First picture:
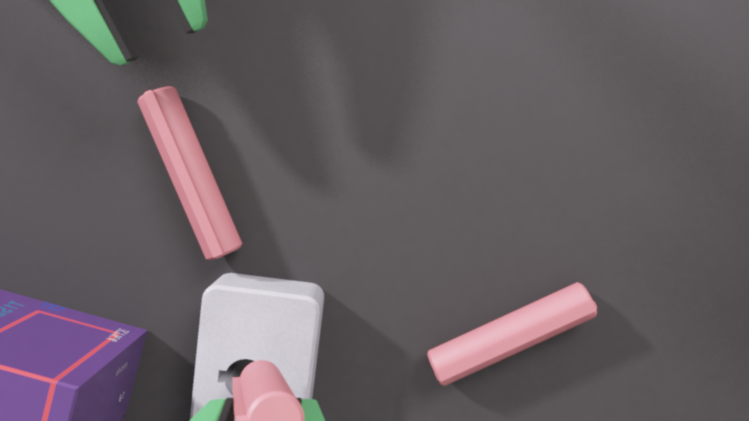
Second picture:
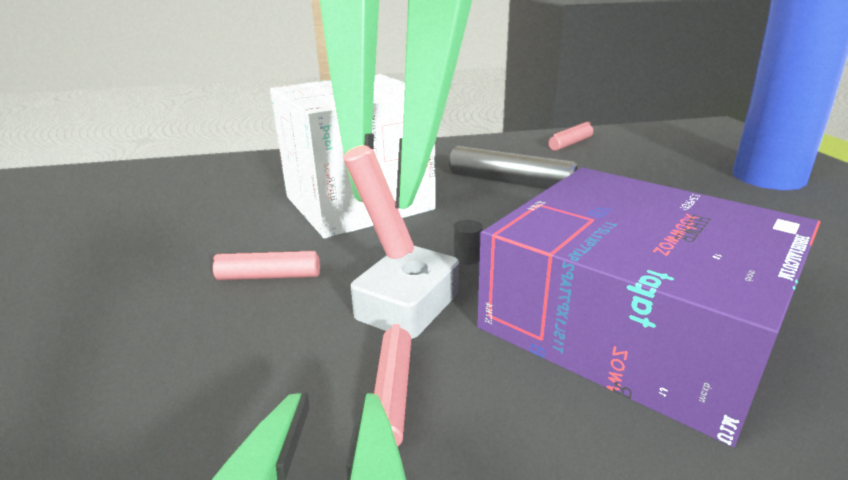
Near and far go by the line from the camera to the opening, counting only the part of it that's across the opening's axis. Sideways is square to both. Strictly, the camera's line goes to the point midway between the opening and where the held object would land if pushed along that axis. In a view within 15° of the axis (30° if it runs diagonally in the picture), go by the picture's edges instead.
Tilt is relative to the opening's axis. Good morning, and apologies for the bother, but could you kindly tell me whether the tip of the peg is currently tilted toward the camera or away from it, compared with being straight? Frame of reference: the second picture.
Away
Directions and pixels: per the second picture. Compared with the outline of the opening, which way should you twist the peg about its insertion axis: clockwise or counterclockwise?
Twist it clockwise.
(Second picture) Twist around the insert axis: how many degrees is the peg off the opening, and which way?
7.2°, counterclockwise
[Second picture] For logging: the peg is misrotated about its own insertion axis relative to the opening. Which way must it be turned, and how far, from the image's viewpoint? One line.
clockwise 7.2 degrees
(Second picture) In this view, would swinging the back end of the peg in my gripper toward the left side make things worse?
Yes
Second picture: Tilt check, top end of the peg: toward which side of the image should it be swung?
Right
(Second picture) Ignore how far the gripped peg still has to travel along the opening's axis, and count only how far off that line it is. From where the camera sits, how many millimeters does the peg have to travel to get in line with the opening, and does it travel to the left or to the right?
7 mm, to the right
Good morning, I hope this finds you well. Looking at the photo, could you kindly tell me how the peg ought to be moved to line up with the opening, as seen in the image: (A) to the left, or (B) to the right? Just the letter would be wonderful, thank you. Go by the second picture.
B
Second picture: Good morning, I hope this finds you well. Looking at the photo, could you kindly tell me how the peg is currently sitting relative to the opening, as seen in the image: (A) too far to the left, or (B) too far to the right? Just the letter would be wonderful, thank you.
A
